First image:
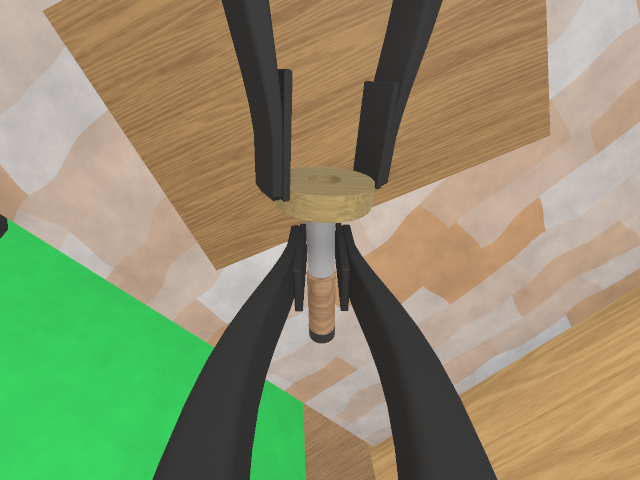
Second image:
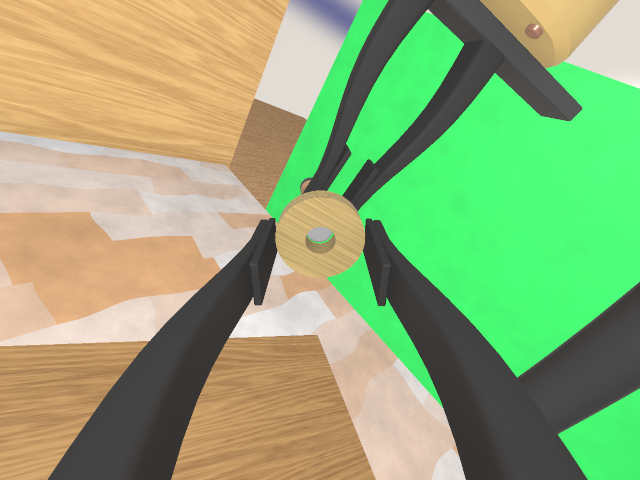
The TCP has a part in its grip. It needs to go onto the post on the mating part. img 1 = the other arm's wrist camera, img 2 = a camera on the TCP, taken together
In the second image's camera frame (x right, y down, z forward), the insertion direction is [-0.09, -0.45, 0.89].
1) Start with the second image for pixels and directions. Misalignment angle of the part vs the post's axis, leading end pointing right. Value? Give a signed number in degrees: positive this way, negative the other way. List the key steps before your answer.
Leading end at (319, 230)
10 mm back along its center line: (320, 241)
If it were straight, that would be at (322, 241)
The difference has a component of 1.8 px left
At about 2.55 px/mm, that's 1.8 / 2.55 = 0.7 mm
Its rear end leans asin(0.7 / 10) = 4° that way, so its leading end points right
So: 4
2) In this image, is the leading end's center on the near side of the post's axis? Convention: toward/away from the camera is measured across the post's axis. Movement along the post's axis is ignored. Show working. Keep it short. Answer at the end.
The second image: leading end at (319, 230), post at (319, 231)
The first image: leading end at (323, 203), post at (320, 209)
Let g be the gap along the axis, d the offset away from the second image's camera, and s the offset to the right in the second image
s ≈ 0.1 mm
In the second image it looks -0.2 mm out along the axis: 0.43 g + 0.9 d = -0.2
In the first image it looks 2.3 mm out along the axis: 0.91 g + 0.3 d - 0.28 s = 2.3
Solving: g = 3.1 mm, d = -1.7 mm
So: yes
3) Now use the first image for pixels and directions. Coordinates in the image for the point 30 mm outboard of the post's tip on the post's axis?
(319, 125)
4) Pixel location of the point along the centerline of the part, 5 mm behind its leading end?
(324, 190)
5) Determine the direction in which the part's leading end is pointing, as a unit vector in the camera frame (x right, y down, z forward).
[-0.04, 0.88, 0.48]
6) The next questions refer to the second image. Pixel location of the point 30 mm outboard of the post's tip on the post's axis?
(327, 268)
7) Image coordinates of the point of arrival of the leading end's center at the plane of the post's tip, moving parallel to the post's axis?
(319, 227)
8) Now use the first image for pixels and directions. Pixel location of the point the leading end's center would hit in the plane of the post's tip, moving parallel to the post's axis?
(323, 210)
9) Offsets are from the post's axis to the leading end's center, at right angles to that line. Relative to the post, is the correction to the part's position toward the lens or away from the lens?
Away from the lens
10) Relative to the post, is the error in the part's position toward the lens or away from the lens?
Toward the lens
